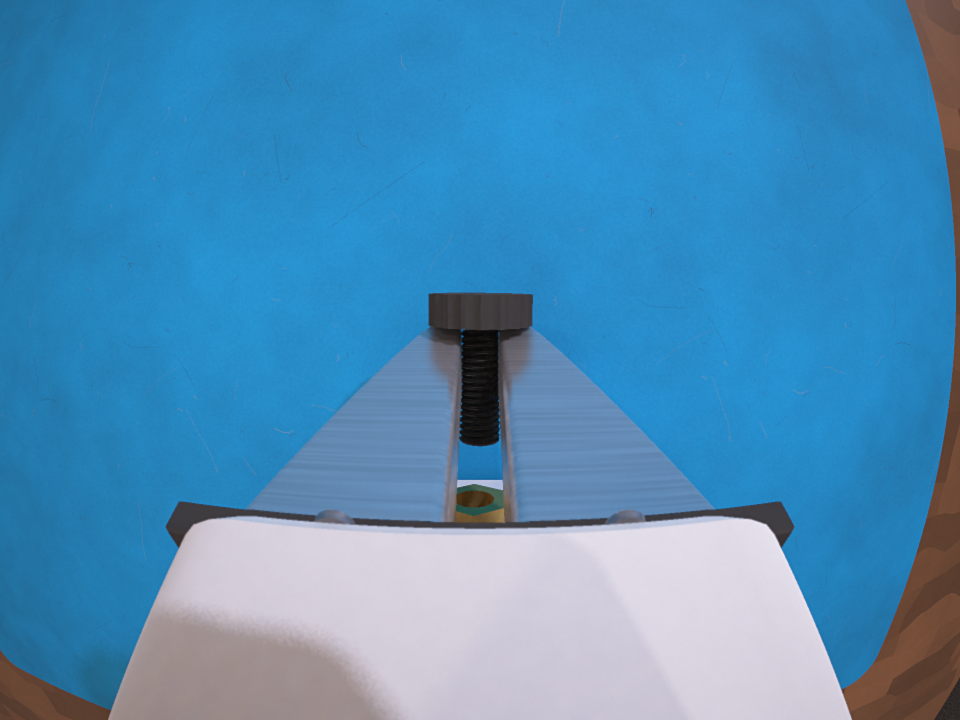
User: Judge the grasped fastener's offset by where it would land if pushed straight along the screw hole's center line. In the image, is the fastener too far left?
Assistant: No

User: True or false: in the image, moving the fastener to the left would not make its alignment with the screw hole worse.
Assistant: True

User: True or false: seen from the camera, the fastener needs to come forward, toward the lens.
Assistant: False

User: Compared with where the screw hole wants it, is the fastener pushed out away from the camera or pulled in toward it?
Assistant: Pulled in

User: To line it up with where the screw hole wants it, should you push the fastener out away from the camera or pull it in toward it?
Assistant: Push out
